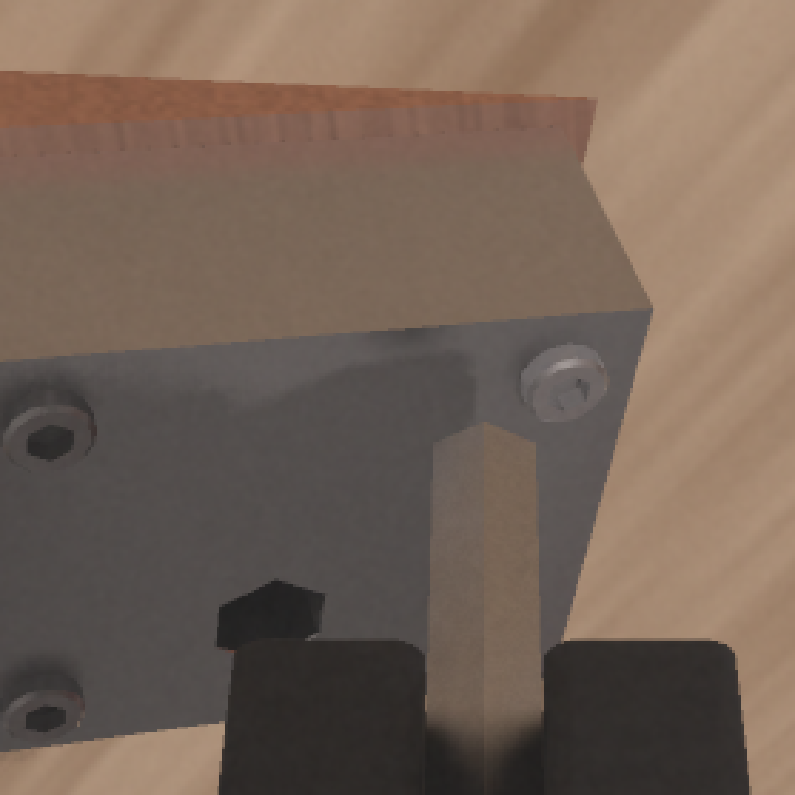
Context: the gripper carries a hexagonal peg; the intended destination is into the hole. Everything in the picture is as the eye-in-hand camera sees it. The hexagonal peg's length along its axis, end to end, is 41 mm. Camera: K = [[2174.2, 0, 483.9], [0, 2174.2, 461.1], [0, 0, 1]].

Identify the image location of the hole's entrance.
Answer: (270,621)
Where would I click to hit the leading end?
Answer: (484,461)
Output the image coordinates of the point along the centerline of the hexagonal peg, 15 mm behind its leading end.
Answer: (484,638)
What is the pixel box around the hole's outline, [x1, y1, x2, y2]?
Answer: [217, 582, 323, 658]
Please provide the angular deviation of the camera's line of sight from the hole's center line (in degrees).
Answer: 51.4
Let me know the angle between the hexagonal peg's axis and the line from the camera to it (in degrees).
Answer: 43.8
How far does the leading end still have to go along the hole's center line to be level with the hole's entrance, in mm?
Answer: 7.2 mm
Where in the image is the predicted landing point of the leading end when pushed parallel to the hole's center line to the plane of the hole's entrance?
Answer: (453,384)
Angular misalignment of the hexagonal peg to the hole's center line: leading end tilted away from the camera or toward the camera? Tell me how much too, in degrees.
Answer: 6.4 degrees away
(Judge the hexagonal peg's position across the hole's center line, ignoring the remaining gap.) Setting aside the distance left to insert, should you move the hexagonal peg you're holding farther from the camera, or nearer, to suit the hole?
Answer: Farther
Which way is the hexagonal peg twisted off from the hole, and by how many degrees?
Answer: Counterclockwise, 8.7°
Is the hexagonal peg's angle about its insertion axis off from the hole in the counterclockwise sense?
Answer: Yes.
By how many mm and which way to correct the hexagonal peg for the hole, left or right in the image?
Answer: 17.1 mm left
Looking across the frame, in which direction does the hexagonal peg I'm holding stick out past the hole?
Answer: To the right.
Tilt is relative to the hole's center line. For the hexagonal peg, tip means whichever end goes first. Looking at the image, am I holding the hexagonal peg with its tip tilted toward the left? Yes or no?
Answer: No
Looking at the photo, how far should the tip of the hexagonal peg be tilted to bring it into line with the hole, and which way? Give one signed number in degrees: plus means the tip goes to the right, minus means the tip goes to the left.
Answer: -15.6°
